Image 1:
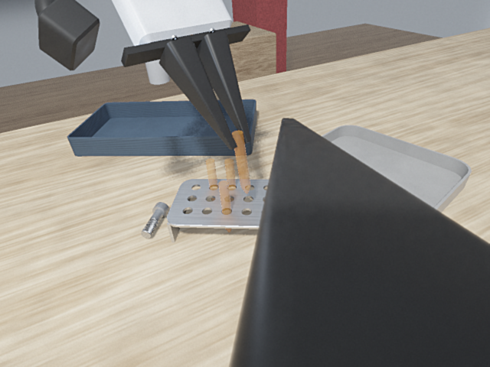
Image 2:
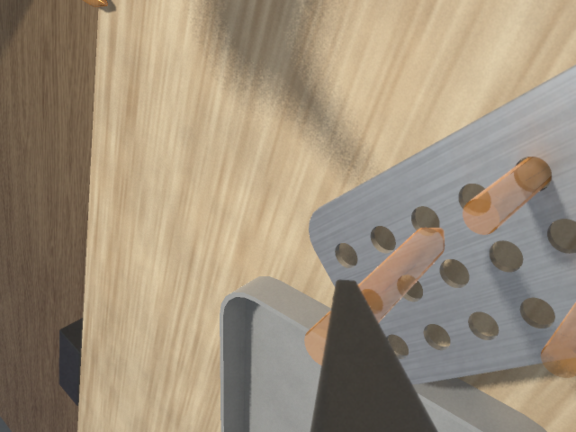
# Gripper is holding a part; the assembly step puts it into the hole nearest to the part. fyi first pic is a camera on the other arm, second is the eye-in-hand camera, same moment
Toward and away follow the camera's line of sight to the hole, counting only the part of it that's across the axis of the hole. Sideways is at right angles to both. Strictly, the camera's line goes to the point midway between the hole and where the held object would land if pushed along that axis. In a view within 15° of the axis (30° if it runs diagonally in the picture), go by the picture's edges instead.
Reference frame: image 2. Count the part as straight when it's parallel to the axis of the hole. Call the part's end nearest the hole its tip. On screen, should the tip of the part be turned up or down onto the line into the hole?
down
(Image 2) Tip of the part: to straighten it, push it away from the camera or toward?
Toward
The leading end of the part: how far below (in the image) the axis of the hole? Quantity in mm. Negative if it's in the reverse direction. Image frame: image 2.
1.2
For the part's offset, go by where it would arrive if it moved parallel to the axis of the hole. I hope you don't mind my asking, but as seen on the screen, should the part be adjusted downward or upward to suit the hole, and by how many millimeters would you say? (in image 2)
Upward, 1.2 mm
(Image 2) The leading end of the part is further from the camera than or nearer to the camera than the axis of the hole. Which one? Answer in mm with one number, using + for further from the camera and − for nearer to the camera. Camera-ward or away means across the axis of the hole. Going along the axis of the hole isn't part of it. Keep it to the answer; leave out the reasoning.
1.5
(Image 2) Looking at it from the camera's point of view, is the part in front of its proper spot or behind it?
behind
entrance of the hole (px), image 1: [246, 211]
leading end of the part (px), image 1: [246, 193]
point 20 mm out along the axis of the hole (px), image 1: [245, 194]
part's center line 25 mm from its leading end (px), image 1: [243, 168]
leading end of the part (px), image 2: [440, 231]
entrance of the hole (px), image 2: [474, 199]
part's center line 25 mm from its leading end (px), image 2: [398, 272]
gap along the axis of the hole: 20.3 mm
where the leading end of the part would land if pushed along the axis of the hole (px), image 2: [473, 205]
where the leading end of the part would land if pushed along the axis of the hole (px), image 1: [248, 210]
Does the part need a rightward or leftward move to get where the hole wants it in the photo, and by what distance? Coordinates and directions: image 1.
Leftward, 1.3 mm
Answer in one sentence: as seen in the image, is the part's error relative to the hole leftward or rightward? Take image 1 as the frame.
Its error is rightward.
